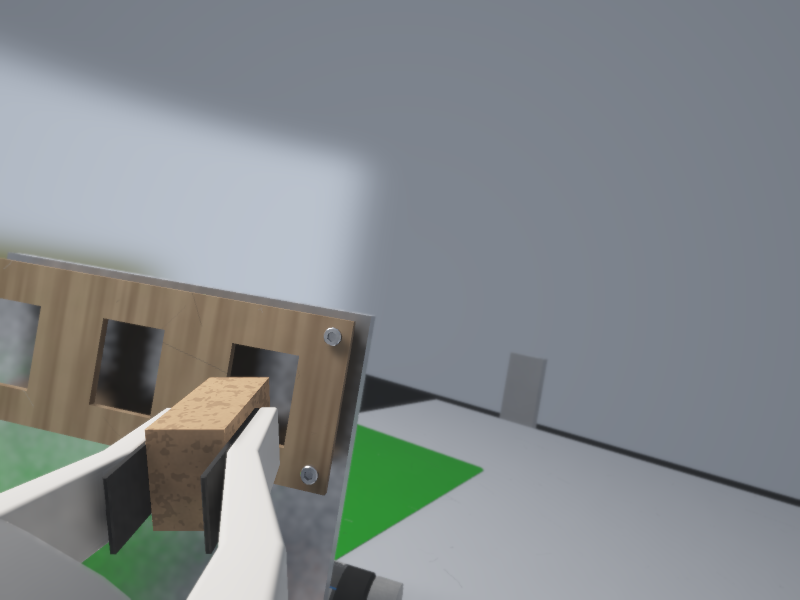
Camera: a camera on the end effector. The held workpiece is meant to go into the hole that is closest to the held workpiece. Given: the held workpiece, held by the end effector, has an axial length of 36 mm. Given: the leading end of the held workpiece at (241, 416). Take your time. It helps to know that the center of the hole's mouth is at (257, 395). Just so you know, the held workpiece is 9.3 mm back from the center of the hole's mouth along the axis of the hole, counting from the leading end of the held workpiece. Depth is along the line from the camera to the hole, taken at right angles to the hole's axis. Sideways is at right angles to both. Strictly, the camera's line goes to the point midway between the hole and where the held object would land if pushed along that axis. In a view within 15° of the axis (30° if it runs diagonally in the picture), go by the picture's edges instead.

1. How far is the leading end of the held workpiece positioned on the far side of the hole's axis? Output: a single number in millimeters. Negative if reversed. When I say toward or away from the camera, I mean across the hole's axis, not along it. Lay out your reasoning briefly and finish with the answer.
Leading end at (241, 416), hole at (257, 395)
Gap along the axis ≈ 9.3 mm
Pushed straight in, it lands at (255, 410)
Its miss has a component of 7.8 px to the far side
Scale that way ≈ 3.09 px/mm
Offset = 7.8 / 3.09 = 2.5 mm
Final answer: +2.5

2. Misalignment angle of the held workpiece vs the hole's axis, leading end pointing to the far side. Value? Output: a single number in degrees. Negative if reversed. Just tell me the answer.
+4

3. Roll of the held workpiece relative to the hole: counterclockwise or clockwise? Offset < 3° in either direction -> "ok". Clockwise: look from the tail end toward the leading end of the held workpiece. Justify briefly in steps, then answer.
Across its leading end, its midline runs from (211, 416) to (270, 416)
Matched to the hole, that would run from (212, 412) to (270, 421)
So it's rolled about 9° counterclockwise
Final answer: counterclockwise

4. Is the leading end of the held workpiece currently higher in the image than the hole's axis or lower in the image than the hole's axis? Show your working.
Leading end at (241, 416), hole at (257, 395)
Gap along the axis ≈ 9.3 mm
Pushed straight in, it lands at (255, 410)
Its miss has a component of 12.9 px toward the bottom of the picture
Scale that way ≈ 3.26 px/mm
Offset = 12.9 / 3.26 = 4.0 mm
Final answer: lower

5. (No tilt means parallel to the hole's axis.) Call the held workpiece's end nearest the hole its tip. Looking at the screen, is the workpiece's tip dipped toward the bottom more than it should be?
No
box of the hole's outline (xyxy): [217, 342, 299, 448]
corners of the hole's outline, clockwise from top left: (232, 342), (299, 355), (283, 448), (217, 433)
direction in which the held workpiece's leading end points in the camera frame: [0.00, -0.15, 0.99]
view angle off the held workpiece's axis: 28°
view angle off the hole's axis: 26°
